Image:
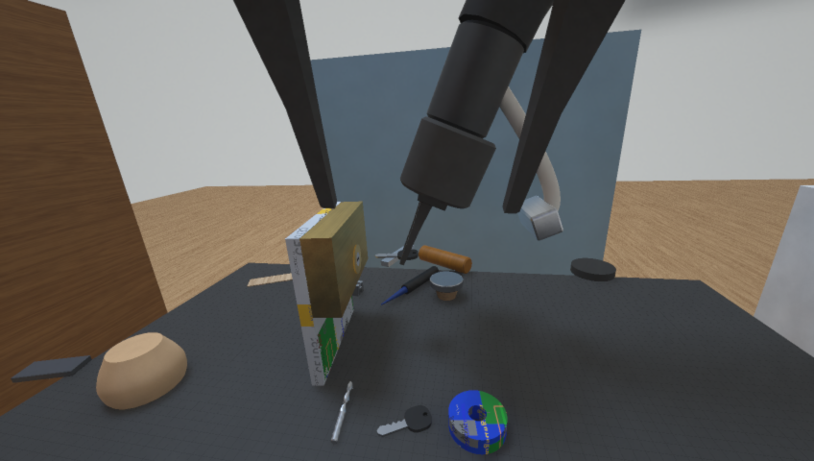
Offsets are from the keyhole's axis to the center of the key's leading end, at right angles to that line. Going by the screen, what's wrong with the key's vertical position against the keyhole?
It's high

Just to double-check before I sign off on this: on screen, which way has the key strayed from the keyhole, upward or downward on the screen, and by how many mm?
Upward, 3 mm
